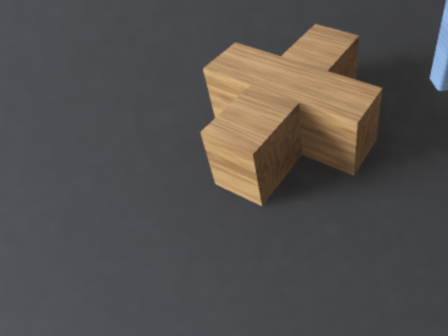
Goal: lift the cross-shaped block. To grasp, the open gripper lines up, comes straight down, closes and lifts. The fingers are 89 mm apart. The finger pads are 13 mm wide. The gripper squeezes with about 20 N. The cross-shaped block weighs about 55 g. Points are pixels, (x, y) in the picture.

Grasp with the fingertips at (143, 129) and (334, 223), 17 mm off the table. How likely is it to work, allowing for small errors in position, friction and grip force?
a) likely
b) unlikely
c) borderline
a
